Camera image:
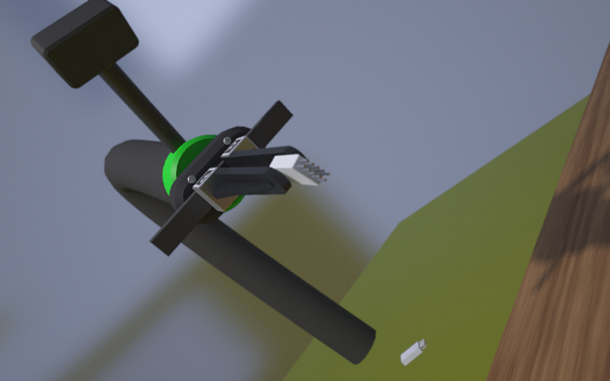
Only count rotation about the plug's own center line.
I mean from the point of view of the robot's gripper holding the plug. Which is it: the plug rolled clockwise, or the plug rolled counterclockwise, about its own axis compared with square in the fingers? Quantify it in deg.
clockwise, 13 deg
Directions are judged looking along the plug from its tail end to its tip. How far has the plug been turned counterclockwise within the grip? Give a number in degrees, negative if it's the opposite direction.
-13
